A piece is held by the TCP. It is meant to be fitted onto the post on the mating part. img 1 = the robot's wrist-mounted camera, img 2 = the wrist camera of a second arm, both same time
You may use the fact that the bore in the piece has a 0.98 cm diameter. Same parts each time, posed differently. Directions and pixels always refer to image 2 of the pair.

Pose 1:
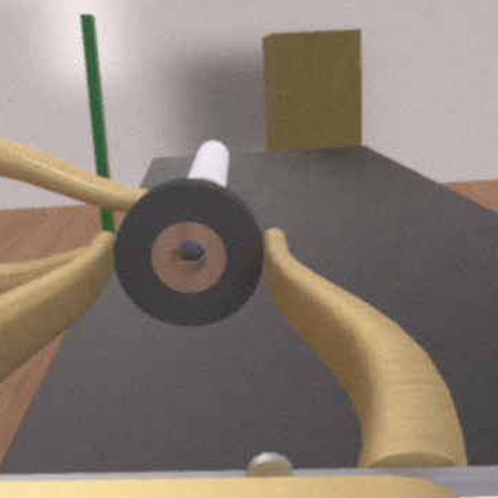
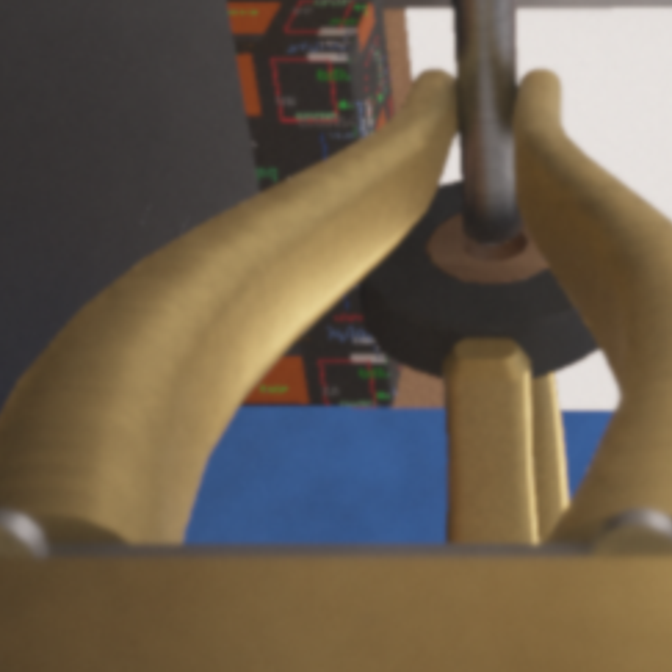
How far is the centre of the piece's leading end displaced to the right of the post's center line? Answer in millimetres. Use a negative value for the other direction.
0.3
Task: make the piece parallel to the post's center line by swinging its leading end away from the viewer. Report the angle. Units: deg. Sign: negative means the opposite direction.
0
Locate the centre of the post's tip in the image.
(492, 232)
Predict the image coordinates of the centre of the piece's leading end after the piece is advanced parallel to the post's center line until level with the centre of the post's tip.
(494, 232)

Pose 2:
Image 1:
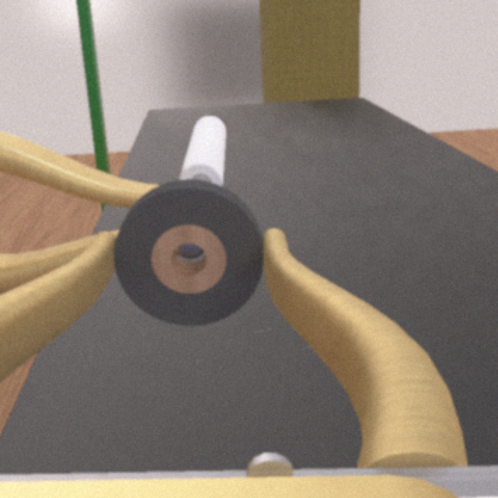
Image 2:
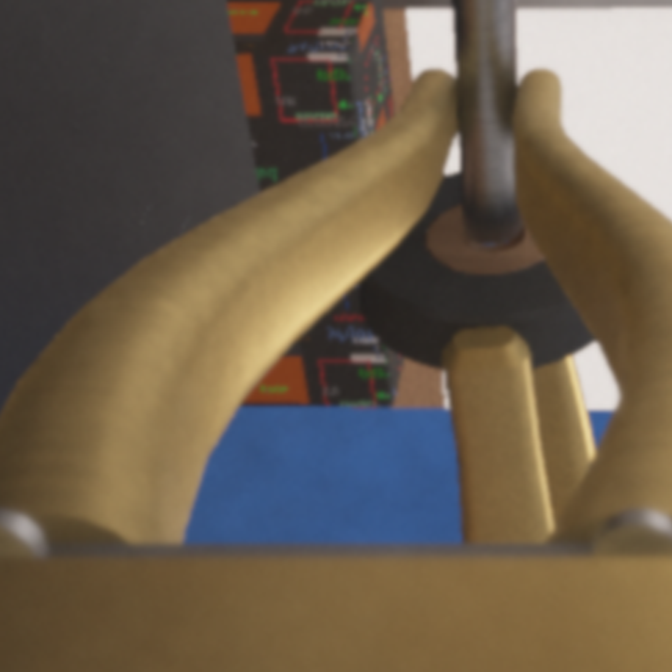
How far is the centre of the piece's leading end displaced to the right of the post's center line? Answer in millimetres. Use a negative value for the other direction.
0.1
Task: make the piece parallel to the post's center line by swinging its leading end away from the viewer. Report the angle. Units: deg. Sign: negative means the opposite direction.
0
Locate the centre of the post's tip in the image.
(492, 232)
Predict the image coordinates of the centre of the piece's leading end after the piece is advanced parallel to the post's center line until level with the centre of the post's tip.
(492, 231)

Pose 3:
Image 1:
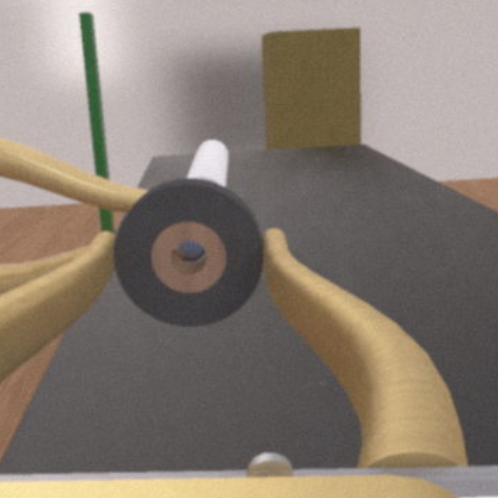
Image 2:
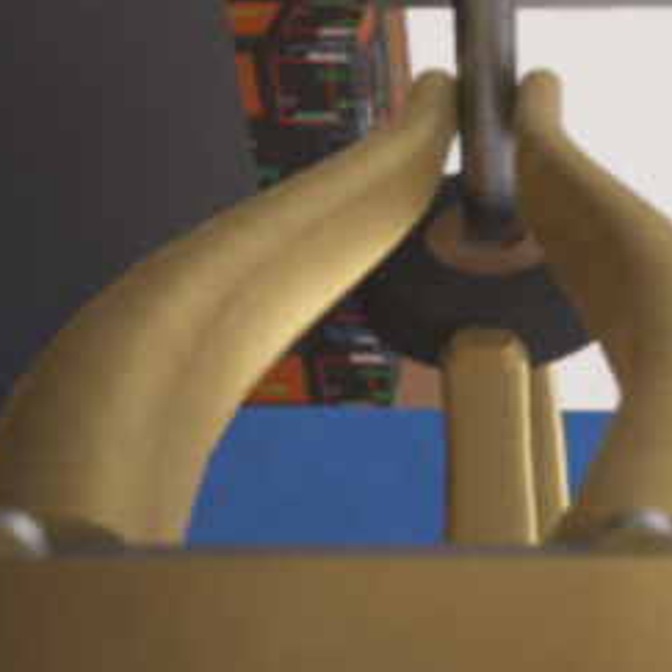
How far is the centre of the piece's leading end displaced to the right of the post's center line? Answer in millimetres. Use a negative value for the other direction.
0.0
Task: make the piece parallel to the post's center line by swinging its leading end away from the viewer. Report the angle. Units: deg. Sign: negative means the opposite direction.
0
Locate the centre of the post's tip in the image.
(492, 232)
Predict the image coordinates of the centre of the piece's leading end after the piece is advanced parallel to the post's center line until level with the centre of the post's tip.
(492, 232)
